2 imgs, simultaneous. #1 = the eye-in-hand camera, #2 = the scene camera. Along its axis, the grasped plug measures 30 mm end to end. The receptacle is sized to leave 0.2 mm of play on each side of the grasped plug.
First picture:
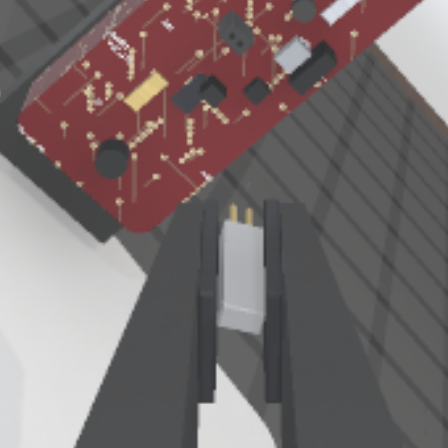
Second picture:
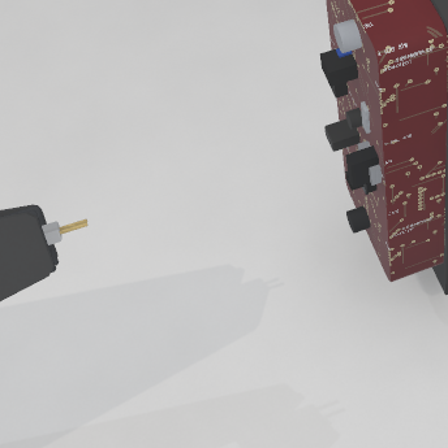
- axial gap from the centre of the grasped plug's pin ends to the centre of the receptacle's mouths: 70 mm
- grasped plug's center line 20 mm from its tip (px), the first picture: [241, 278]
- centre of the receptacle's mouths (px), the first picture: [236, 40]
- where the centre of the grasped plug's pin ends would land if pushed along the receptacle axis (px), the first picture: [240, 44]
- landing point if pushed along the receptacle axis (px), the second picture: [330, 142]
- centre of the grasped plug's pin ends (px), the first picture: [241, 209]
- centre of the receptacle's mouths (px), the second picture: [328, 139]
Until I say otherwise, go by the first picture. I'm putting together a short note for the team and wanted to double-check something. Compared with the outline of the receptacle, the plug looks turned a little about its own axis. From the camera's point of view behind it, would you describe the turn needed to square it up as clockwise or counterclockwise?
Clockwise
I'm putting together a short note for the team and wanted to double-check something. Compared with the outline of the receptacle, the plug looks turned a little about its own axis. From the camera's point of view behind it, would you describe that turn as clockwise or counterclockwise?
Counterclockwise
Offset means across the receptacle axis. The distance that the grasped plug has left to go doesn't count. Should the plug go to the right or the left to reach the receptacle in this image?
The left
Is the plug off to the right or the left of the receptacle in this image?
The right
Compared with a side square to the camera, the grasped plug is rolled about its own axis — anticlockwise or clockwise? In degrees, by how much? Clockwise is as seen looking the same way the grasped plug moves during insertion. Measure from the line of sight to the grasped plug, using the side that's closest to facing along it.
Unclear from this view: somewhere between 34° clockwise and 6° anticlockwise. I'd look again from closer, or from another side.
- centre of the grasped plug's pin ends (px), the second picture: [87, 222]
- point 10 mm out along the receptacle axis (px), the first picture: [235, 58]
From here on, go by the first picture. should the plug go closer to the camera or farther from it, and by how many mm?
closer to the camera, 1 mm
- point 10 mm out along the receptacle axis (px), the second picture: [295, 149]
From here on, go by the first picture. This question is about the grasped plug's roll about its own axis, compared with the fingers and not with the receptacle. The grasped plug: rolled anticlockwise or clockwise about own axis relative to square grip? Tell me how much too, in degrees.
Hard to tell from this view: probably between 45° clockwise and 7° clockwise. A closer look or another angle would help.
